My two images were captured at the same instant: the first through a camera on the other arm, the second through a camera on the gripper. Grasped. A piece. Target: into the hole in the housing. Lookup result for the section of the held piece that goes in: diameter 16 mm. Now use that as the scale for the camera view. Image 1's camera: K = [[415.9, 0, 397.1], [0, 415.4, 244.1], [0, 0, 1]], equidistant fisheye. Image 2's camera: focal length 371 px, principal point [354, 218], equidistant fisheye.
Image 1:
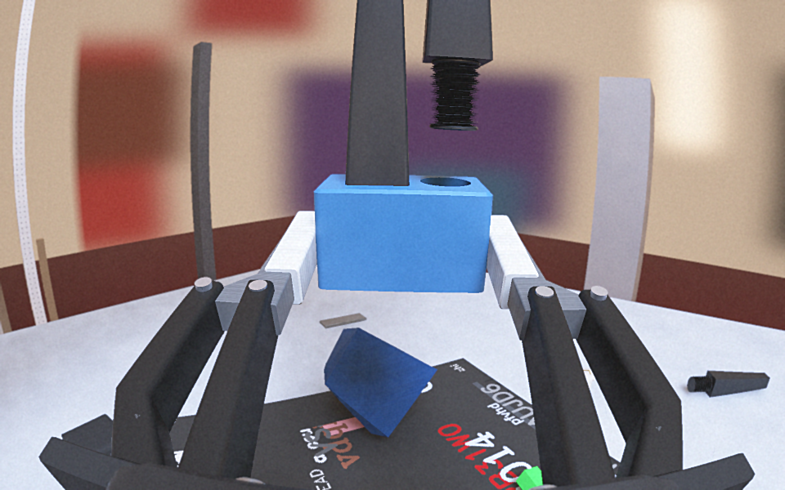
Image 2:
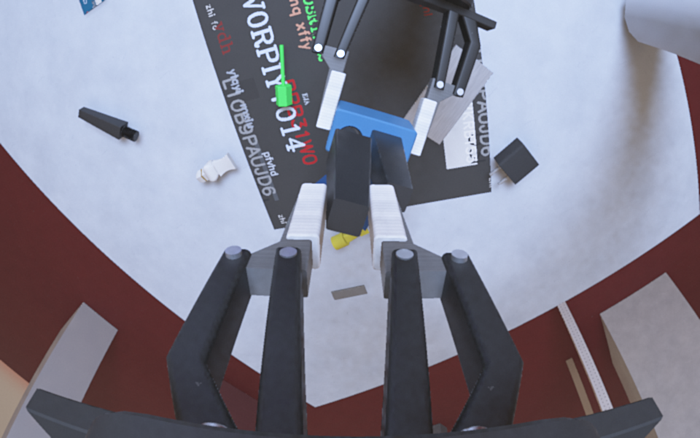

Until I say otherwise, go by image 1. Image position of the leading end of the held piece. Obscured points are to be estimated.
[453, 129]
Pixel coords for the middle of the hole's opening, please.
[445, 181]
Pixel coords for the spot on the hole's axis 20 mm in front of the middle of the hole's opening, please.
[447, 121]
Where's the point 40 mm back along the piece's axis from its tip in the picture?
[456, 6]
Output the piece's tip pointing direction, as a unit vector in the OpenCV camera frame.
[-0.02, 0.95, 0.32]
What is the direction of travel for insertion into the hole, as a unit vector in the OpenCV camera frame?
[-0.02, 0.95, 0.32]
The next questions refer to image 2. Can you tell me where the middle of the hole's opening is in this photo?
[349, 138]
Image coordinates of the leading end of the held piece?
[349, 139]
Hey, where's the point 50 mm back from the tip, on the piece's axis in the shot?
[348, 168]
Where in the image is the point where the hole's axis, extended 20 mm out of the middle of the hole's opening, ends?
[349, 147]
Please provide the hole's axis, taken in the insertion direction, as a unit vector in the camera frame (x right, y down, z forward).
[-0.01, -0.47, 0.88]
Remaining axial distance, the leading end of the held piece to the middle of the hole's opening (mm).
17.9 mm
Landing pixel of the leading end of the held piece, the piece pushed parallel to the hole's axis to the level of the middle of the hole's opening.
[349, 131]
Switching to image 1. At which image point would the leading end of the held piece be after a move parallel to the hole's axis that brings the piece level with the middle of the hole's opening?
[451, 184]
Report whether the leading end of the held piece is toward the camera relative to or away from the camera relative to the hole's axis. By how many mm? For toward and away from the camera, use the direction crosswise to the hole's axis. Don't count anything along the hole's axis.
Toward, 4.1 mm
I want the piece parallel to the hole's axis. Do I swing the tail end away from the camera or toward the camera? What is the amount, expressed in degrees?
Toward, 0.2°
